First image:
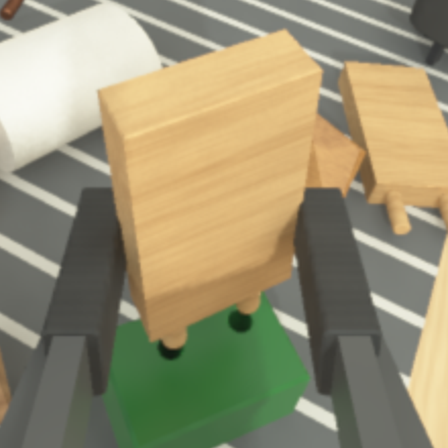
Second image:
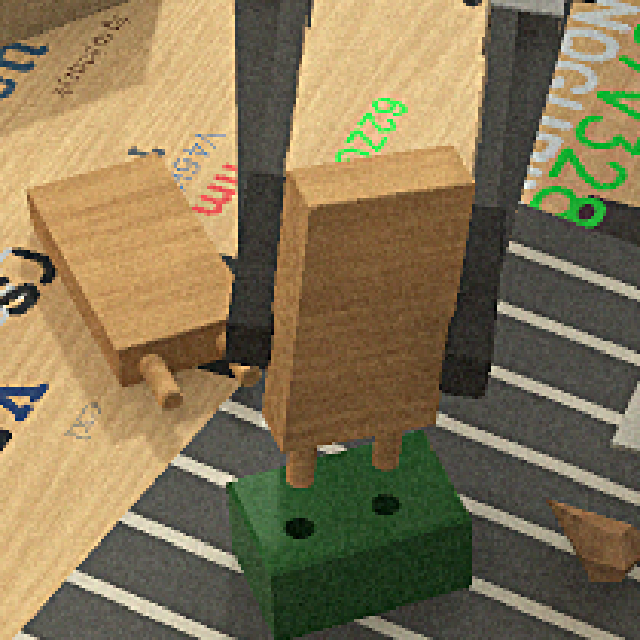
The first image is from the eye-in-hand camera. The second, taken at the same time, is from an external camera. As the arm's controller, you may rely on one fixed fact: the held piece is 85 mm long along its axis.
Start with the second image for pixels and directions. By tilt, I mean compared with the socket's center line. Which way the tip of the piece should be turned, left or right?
It should be turned to the right.

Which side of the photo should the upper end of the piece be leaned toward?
The left.

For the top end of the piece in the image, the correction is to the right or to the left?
left

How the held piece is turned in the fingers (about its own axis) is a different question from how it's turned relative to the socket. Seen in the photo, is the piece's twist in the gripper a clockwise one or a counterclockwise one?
It's a counterclockwise twist.

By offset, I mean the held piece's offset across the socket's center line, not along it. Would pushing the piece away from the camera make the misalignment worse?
Yes

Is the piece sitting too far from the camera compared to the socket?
Yes

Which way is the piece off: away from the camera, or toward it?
away
